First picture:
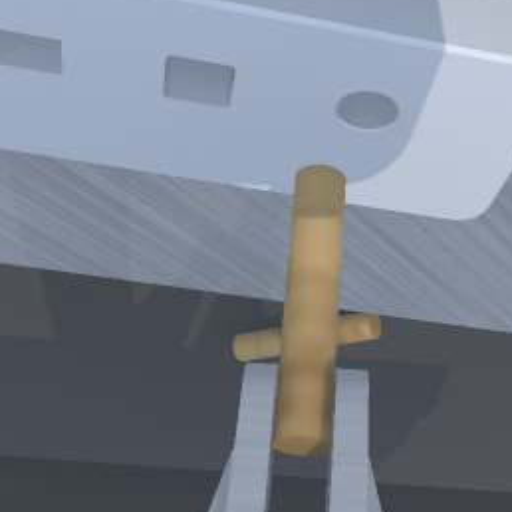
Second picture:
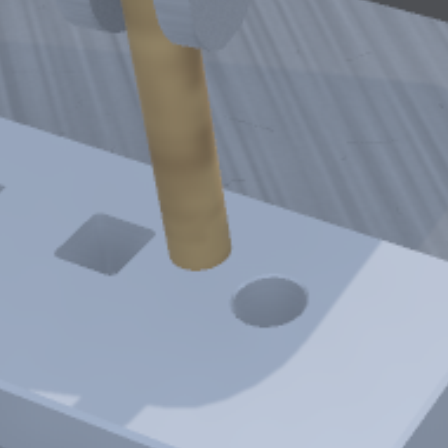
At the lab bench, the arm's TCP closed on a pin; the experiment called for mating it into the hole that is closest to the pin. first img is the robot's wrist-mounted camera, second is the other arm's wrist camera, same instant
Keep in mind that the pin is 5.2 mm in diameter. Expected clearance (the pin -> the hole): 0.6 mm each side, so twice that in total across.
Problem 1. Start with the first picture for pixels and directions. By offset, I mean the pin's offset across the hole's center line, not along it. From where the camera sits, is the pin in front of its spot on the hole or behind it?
behind
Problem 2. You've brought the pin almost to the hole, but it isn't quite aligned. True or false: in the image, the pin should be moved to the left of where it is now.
False
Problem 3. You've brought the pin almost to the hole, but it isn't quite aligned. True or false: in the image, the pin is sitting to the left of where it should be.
True
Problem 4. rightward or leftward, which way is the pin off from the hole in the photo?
leftward
